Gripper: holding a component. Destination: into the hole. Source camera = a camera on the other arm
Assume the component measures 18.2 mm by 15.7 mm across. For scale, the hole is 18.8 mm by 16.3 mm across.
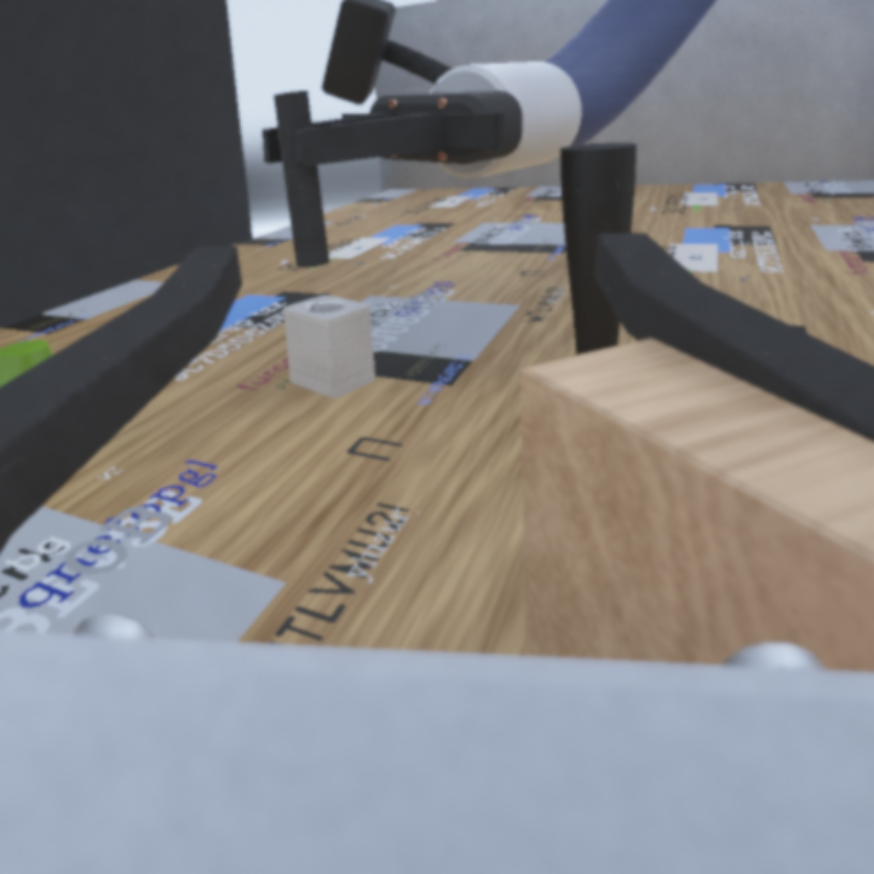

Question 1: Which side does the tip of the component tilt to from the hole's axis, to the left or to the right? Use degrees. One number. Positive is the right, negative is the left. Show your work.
Tip at (313, 264)
50 mm back along its center line: (299, 155)
If it were straight, that would be at (303, 155)
The difference has a component of 4.6 px to the left
At about 2.23 px/mm, that's 4.6 / 2.23 = 2.1 mm
Its rear end leans asin(2.1 / 50) = 2° that way, so its tip points to the right
So: 2
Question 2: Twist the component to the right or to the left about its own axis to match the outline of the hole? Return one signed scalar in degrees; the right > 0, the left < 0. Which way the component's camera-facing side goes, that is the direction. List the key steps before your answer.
Across its tip, its midline runs from (300, 267) to (325, 260)
Matched to the hole, that would run from (300, 267) to (325, 260)
So it's rolled about 0°
So: 0
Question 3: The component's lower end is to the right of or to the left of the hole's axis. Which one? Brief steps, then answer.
Tip at (313, 264), hole at (326, 306)
Gap along the axis ≈ 16.1 mm
Pushed straight in, it lands at (316, 297)
Its miss has a component of 9.1 px to the left
Scale that way ≈ 2.19 px/mm
Offset = 9.1 / 2.19 = 4.2 mm
So: left
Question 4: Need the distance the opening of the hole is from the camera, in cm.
30.6 cm
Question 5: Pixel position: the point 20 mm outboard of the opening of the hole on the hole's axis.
(322, 263)
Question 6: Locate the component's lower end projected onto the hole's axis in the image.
(323, 271)
